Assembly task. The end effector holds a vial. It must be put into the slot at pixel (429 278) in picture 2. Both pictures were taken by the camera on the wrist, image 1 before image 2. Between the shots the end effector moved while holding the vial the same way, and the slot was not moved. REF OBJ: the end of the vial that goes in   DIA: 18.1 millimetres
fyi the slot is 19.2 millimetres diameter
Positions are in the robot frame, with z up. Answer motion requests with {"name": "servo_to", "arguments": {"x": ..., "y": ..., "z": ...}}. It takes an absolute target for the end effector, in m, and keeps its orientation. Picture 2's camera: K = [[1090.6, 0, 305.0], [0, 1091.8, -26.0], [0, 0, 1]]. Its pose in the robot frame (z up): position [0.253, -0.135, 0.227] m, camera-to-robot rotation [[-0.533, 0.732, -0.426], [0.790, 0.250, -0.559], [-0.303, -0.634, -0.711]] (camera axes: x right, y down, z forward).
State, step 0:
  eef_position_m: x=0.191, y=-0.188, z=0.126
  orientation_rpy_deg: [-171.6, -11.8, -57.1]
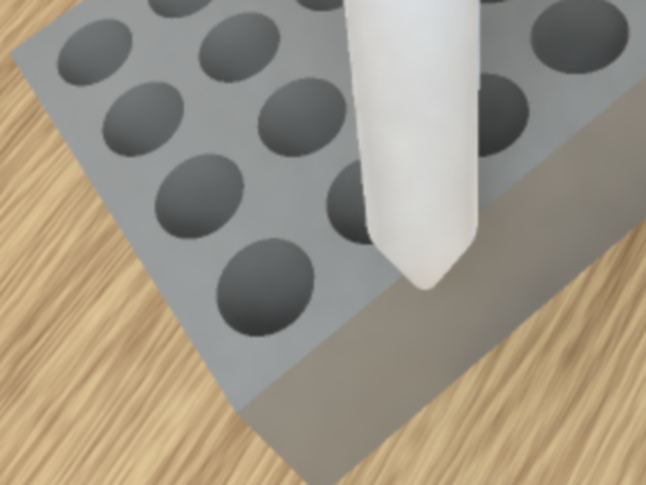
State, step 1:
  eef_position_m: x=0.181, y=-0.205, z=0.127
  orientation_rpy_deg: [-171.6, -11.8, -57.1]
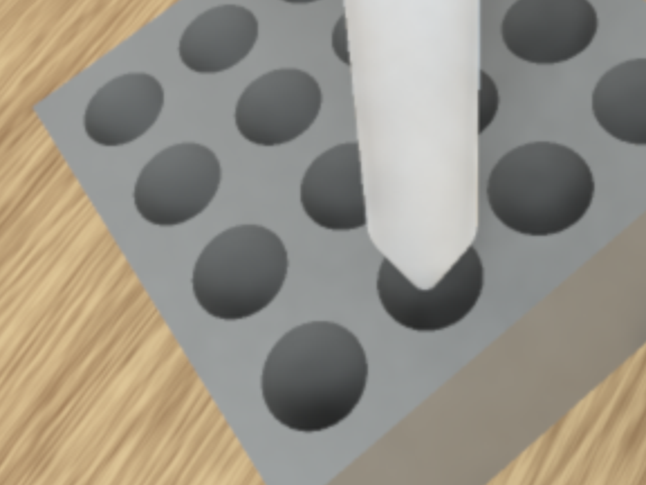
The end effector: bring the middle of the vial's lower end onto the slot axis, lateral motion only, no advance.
{"name": "servo_to", "arguments": {"x": 0.180, "y": -0.205, "z": 0.127}}

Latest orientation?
[-171.6, -11.8, -57.1]
